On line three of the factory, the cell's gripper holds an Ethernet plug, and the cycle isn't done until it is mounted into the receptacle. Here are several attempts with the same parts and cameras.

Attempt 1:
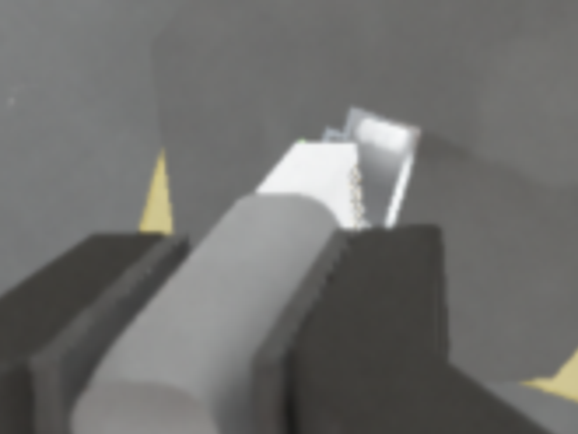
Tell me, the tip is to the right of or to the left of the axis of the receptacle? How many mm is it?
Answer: left, 2.5 mm

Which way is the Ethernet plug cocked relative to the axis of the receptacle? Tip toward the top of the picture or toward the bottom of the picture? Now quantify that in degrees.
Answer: up, 7.8°
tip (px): (331, 192)

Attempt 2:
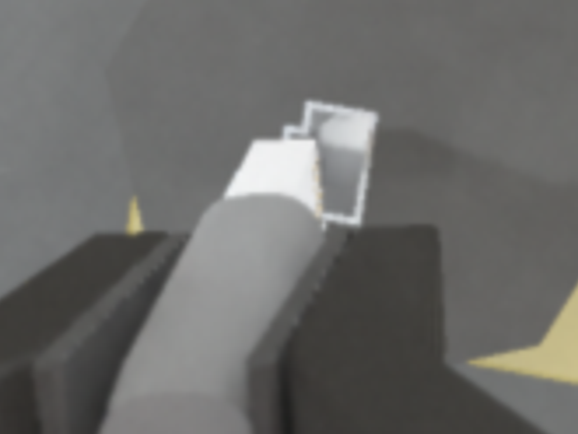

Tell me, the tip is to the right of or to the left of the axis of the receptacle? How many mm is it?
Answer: left, 2.4 mm

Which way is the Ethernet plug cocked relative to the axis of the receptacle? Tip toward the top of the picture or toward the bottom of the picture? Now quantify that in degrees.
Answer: up, 14.0°
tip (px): (290, 188)

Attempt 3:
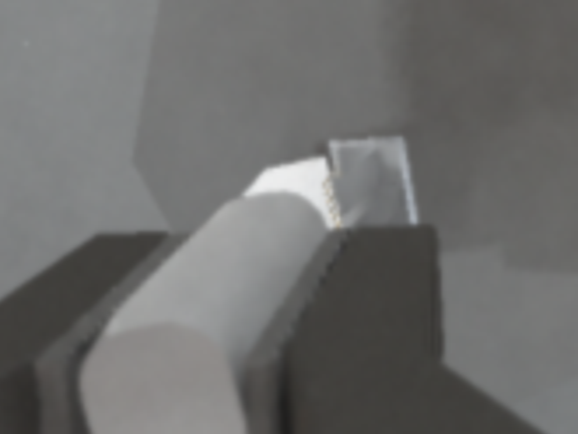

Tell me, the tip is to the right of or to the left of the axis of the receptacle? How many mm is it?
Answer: left, 7.6 mm

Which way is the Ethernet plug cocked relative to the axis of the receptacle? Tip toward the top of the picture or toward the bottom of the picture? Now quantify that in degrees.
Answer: down, 3.3°
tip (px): (309, 213)

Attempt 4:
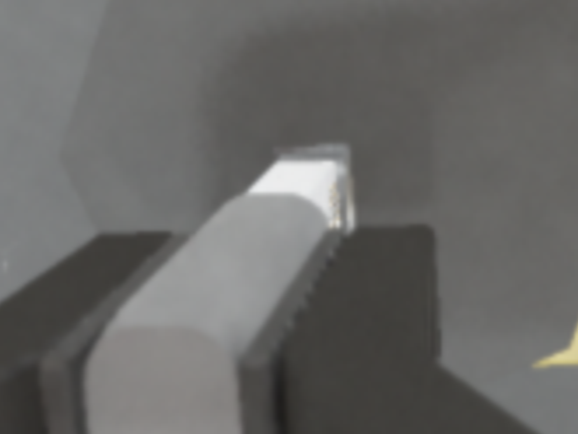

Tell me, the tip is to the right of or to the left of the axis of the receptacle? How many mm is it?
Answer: 0.0 mm

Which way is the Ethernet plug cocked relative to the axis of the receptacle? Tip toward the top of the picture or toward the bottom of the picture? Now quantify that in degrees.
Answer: 0.0°
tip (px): (309, 213)

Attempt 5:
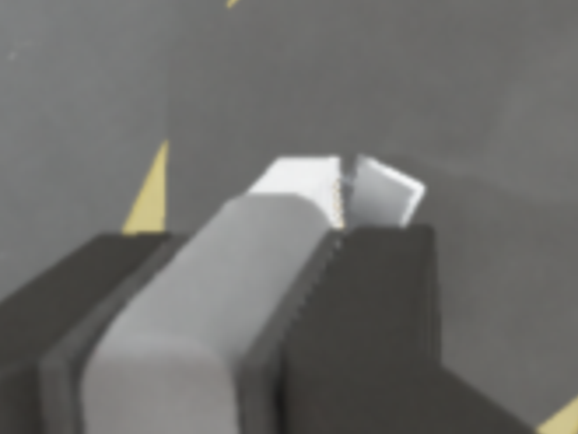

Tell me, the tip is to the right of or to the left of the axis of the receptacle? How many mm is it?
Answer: left, 4.3 mm

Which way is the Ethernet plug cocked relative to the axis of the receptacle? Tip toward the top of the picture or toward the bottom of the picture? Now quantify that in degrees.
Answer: 0.0°
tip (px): (312, 209)
